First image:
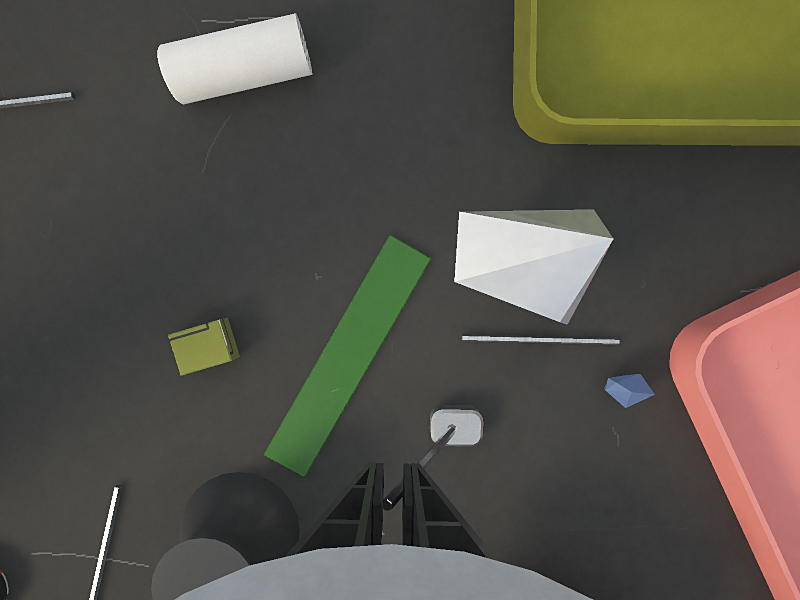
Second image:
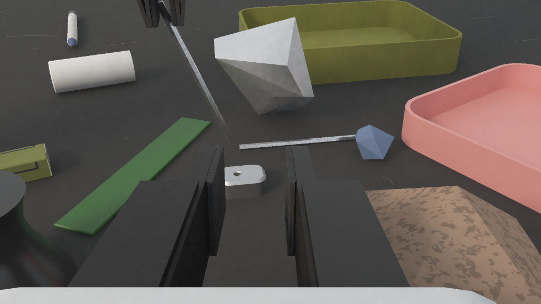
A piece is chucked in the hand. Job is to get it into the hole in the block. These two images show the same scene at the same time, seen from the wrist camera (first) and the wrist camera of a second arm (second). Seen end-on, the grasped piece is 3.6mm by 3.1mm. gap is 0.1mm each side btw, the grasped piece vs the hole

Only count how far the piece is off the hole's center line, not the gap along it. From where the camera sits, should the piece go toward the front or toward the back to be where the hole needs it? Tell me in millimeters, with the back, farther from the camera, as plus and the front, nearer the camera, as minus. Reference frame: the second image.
-4.5 mm
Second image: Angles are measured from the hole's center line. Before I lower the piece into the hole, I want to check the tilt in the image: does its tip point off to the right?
Yes
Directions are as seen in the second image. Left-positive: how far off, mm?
2.4 mm
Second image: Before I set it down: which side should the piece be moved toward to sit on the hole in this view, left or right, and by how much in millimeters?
Right, 2.4 millimeters
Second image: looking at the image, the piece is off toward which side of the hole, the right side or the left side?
the left side
